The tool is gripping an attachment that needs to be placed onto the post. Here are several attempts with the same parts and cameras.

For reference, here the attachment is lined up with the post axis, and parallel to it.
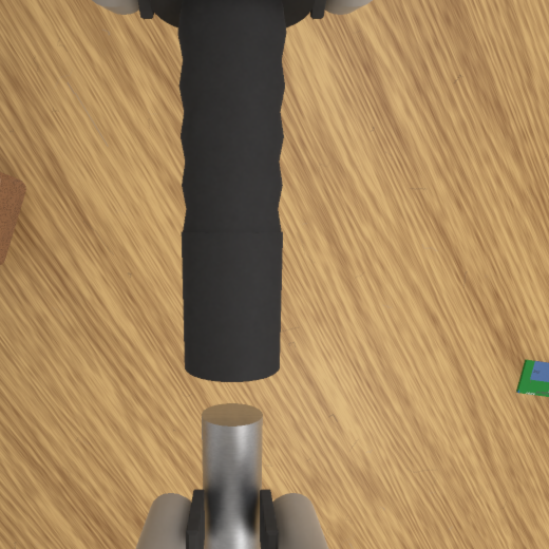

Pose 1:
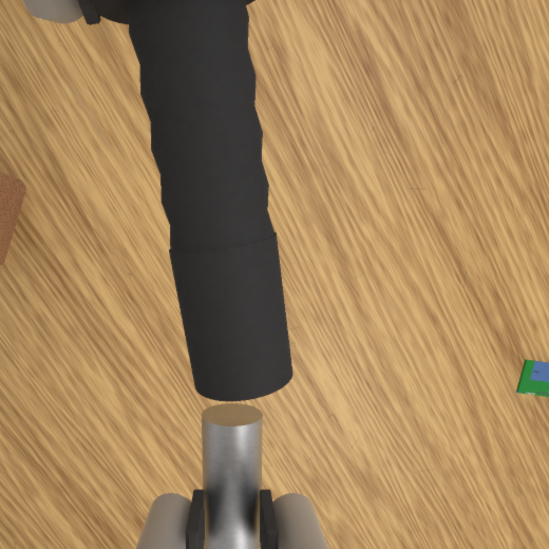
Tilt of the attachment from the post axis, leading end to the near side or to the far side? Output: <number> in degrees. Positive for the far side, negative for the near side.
+5
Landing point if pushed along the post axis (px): (243,422)

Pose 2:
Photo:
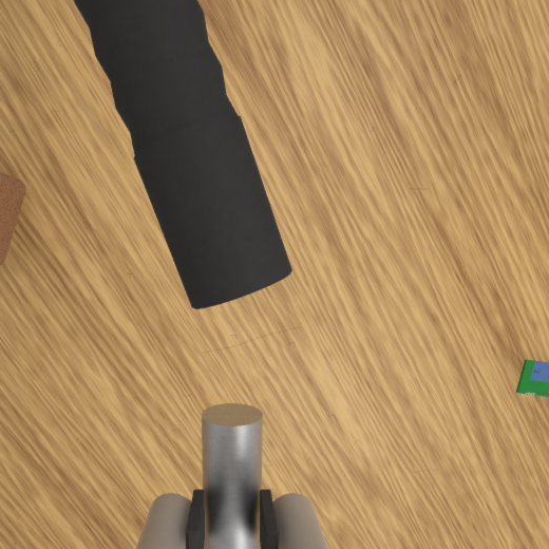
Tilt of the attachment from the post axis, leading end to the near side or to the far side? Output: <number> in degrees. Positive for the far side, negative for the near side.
-1
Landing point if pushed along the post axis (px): (241,428)

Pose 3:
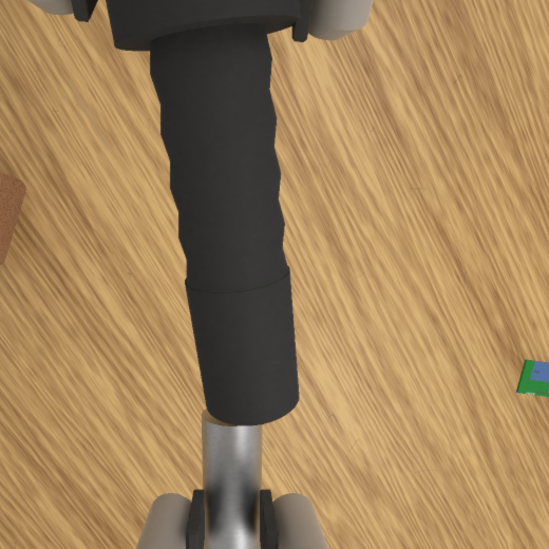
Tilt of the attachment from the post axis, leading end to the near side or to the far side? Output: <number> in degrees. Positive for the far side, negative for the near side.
+12
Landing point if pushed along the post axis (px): (252,414)
